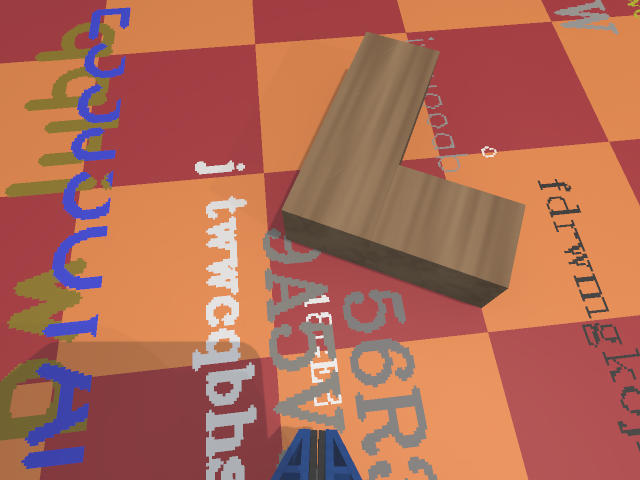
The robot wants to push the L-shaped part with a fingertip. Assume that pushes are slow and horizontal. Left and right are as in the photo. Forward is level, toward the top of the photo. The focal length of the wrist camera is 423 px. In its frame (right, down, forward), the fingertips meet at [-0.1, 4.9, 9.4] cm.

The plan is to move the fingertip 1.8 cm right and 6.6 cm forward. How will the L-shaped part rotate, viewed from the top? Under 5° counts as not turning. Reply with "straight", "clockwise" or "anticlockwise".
straight
